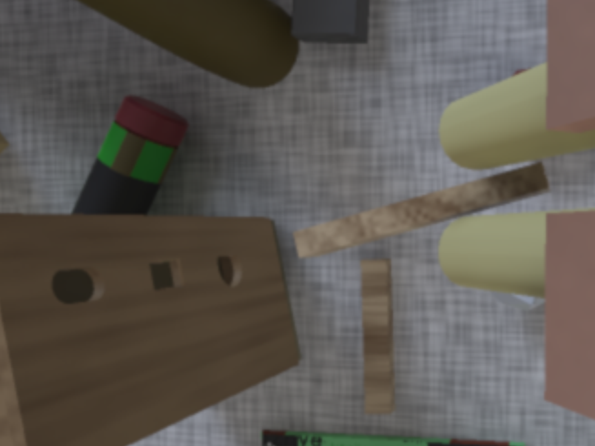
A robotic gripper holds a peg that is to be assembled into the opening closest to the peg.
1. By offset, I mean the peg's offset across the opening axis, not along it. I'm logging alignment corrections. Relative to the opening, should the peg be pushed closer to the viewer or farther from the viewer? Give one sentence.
It should be pushed farther from the viewer.
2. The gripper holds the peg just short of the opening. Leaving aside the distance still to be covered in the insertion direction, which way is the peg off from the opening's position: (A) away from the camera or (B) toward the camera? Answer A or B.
B
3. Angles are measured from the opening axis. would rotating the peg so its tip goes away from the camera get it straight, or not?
yes
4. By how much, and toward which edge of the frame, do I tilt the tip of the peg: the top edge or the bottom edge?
3.6° toward the top edge
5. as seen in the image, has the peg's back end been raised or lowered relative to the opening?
it's been raised.
